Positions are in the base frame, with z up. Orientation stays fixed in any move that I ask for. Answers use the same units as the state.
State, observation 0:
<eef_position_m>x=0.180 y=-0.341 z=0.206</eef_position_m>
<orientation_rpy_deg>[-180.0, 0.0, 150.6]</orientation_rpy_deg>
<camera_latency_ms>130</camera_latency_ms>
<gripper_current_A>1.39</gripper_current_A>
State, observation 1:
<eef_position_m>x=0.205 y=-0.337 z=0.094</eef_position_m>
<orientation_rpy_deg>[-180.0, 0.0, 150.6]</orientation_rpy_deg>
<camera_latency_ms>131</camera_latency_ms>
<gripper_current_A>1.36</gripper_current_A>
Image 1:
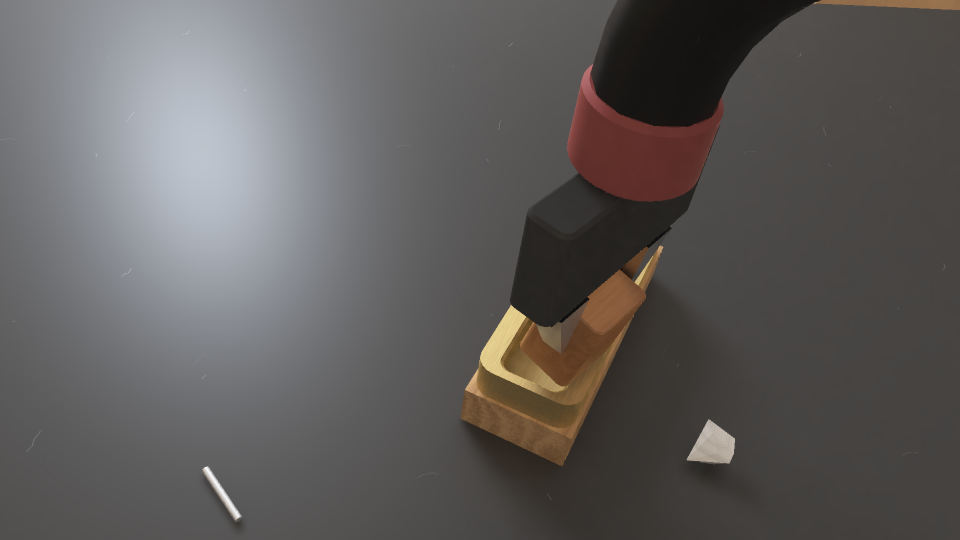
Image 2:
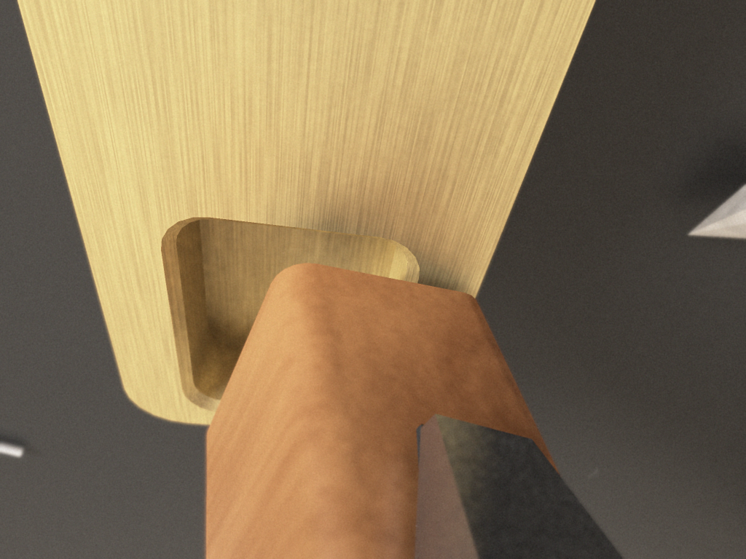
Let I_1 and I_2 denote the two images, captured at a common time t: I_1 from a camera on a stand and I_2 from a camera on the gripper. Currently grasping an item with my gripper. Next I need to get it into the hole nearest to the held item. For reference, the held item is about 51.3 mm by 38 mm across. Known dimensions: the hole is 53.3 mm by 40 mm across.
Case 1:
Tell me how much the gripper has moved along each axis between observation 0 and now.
x=0.025 y=0.004 z=-0.112
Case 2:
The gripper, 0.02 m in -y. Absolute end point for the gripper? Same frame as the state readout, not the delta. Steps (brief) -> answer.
Now at x=0.205 y=-0.337 z=0.094
Move by x=0.000 y=-0.020 z=0.000
x: 0.205 + 0.000 = 0.205
y: -0.337 - 0.020 = -0.357
z: 0.094 + 0.000 = 0.094
Final answer: x=0.205 y=-0.357 z=0.094
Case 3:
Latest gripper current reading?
1.36 A
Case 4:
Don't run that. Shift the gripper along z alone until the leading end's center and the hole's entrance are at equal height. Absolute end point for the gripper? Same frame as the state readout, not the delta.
x=0.205 y=-0.337 z=0.087
